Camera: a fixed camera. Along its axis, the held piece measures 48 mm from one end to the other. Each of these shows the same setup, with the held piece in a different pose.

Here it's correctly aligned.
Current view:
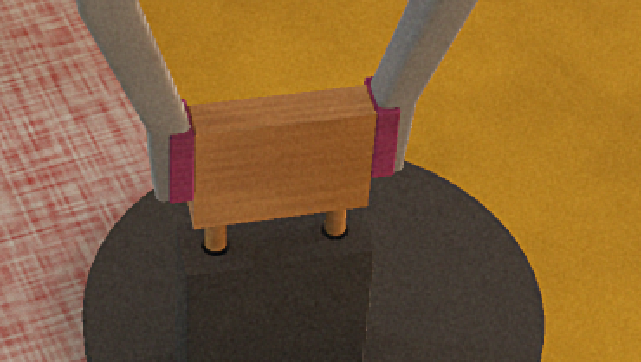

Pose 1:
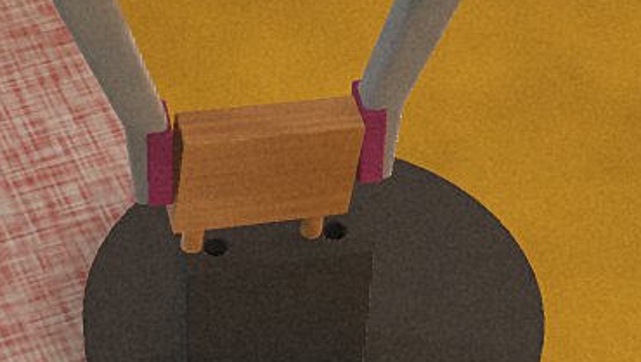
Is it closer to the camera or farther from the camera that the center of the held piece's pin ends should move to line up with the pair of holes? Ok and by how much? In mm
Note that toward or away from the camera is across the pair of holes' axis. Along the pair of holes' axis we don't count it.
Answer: farther, 4 mm
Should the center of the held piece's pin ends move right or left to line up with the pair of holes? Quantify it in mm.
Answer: right, 7 mm
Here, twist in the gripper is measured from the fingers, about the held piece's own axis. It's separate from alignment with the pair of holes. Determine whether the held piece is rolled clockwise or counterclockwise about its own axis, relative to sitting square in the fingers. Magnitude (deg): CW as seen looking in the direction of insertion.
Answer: counterclockwise, 3°
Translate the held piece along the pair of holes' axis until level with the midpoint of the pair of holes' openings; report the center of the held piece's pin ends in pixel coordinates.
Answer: [250, 246]
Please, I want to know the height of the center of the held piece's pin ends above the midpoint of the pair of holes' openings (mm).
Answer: 3 mm

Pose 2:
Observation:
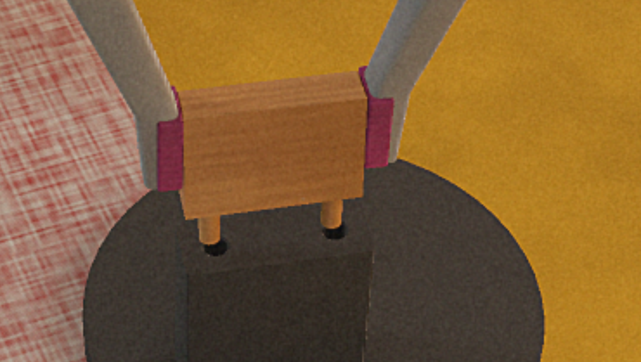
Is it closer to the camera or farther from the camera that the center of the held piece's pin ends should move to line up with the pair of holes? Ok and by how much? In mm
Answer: farther, 4 mm
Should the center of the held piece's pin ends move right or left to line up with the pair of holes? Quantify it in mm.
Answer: right, 1 mm
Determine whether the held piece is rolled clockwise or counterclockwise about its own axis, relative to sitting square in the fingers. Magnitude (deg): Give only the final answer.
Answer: 0°
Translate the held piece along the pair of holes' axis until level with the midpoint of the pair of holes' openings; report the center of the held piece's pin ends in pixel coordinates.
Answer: [269, 247]
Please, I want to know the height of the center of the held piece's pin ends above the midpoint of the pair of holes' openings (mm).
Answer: 7 mm

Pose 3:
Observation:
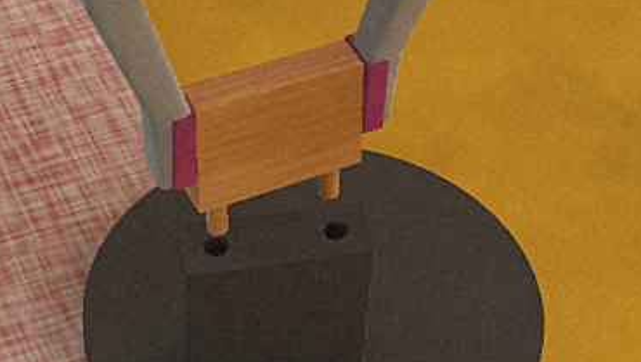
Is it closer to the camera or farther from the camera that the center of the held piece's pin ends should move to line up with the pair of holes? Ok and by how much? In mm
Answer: closer, 5 mm
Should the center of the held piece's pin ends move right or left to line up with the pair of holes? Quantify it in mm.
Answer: right, 1 mm
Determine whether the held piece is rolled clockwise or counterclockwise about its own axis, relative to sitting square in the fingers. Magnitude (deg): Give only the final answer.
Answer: 0°
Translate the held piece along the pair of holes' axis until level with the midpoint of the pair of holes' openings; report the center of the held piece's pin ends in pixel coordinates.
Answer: [272, 225]
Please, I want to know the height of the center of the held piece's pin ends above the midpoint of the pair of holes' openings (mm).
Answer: 5 mm

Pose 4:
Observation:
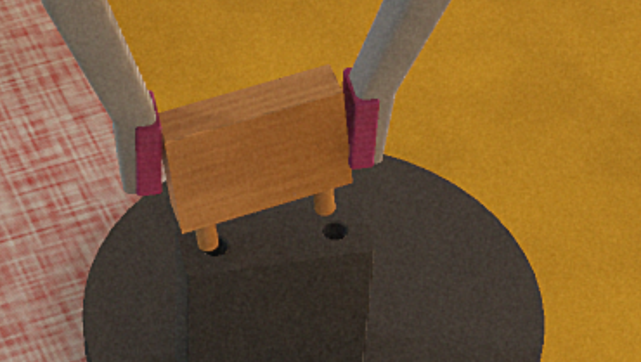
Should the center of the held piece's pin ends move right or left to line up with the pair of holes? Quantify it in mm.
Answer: right, 2 mm
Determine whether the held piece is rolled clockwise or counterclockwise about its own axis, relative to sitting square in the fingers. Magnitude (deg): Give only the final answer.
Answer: counterclockwise, 5°
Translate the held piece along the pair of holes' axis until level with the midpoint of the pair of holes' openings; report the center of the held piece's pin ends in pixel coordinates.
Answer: [266, 237]
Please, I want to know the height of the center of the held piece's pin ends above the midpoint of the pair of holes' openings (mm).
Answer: 4 mm
